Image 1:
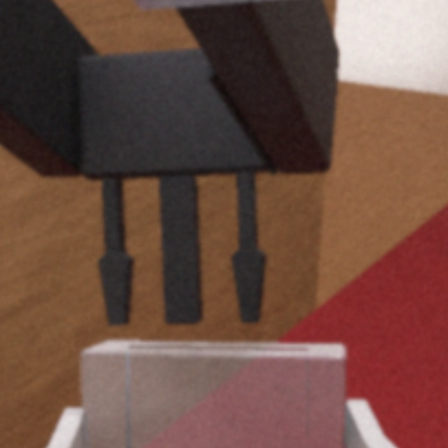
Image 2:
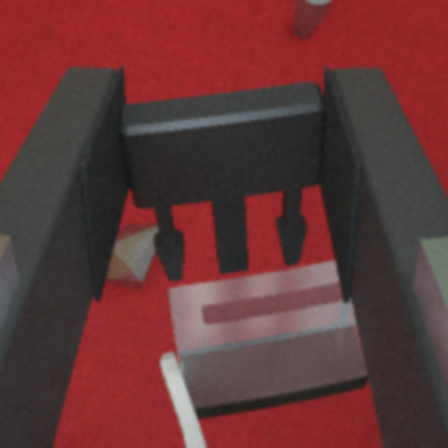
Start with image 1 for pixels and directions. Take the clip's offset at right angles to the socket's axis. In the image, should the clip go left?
No
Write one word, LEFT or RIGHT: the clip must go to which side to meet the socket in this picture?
RIGHT
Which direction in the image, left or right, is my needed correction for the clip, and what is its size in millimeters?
Right, 5.8 mm
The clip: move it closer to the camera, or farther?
Closer
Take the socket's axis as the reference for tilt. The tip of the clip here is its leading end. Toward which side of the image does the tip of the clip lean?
Right
